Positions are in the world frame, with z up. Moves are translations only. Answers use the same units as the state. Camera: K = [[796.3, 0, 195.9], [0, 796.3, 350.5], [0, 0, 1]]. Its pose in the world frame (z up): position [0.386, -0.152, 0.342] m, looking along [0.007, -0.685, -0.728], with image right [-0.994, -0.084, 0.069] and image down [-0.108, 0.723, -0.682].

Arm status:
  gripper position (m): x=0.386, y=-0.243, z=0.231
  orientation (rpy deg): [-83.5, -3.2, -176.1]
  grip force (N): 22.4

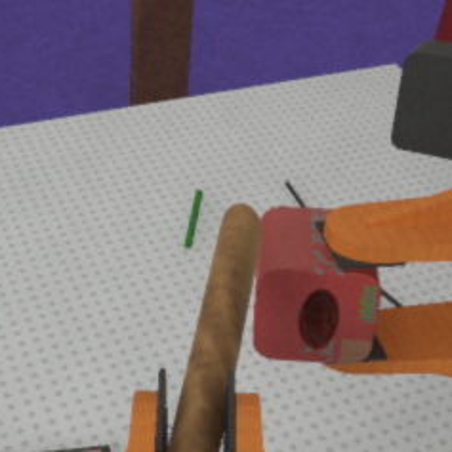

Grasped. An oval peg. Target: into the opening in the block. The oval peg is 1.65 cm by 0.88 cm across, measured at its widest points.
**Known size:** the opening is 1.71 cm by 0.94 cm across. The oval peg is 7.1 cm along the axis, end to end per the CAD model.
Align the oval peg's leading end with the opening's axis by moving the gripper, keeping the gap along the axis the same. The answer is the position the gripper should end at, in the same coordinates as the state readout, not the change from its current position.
x=0.365, y=-0.238, z=0.205
